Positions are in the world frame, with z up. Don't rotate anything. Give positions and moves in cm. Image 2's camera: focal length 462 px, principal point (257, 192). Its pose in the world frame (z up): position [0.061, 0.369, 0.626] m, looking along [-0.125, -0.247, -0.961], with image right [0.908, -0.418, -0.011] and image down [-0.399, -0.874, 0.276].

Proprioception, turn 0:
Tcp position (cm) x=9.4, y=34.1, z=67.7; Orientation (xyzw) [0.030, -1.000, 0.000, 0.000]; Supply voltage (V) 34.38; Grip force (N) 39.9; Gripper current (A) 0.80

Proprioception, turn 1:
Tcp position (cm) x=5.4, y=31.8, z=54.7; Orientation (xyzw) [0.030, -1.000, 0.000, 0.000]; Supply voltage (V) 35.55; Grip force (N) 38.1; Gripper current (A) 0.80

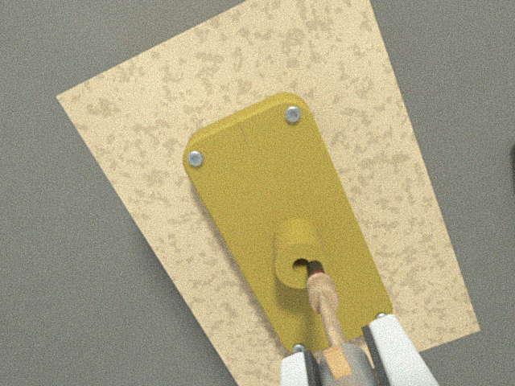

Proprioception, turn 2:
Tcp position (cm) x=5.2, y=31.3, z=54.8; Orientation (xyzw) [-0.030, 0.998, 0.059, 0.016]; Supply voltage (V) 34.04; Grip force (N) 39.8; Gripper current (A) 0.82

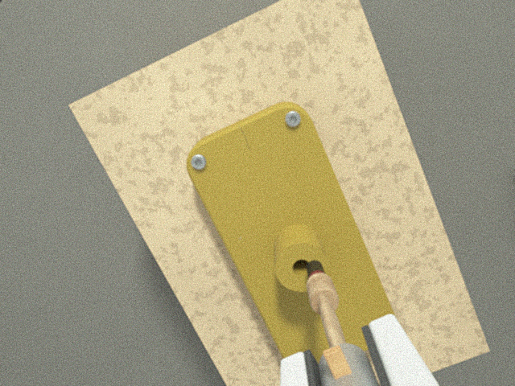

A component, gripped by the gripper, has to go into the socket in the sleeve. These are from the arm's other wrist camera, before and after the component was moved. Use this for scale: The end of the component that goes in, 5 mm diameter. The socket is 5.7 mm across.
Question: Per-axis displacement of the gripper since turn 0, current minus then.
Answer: x=-4.2, y=-2.8, z=-12.9

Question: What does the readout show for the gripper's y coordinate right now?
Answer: 31.3

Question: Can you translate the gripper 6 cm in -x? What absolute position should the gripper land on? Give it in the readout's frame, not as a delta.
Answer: x=-0.8, y=31.3, z=54.8
